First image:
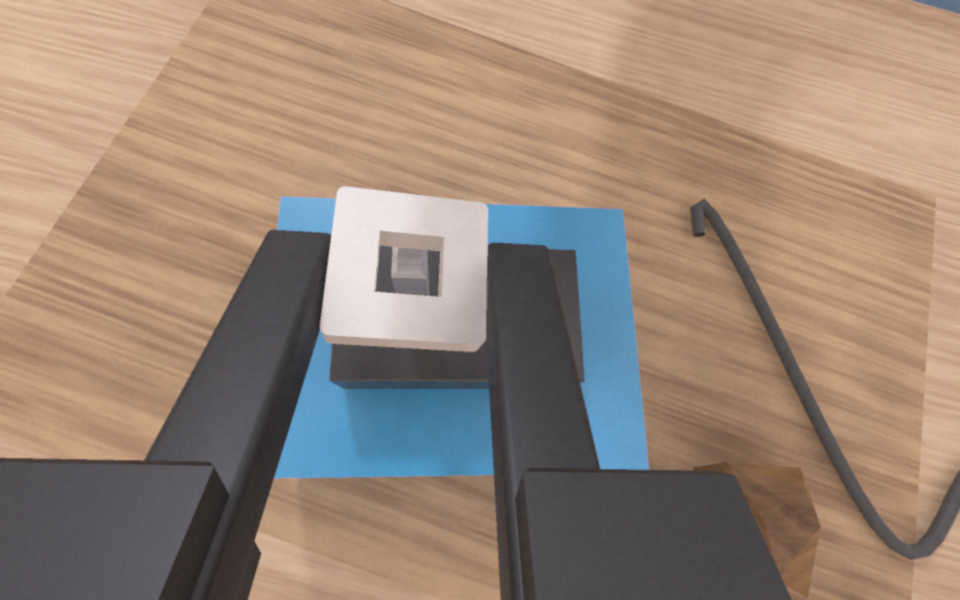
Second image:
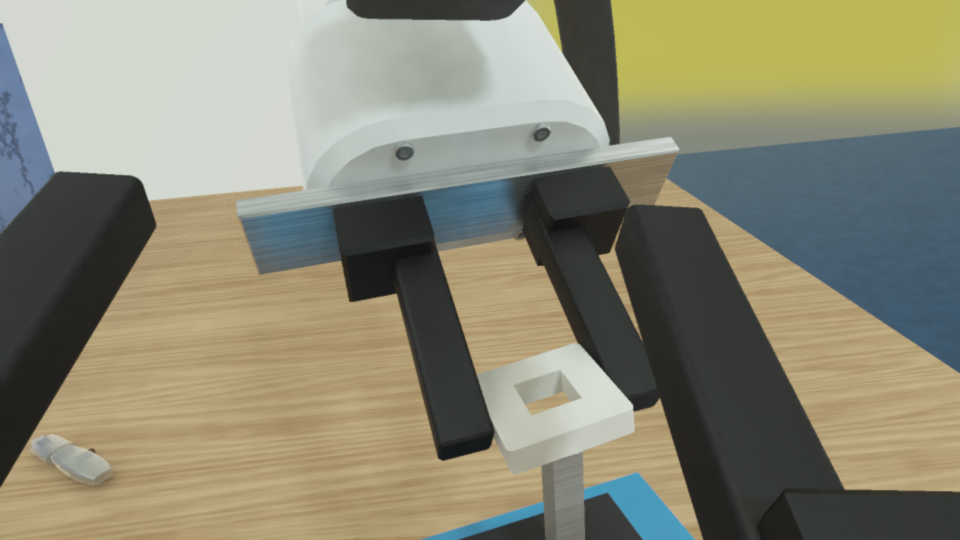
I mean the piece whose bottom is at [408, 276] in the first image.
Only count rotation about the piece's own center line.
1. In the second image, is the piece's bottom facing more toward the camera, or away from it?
Away
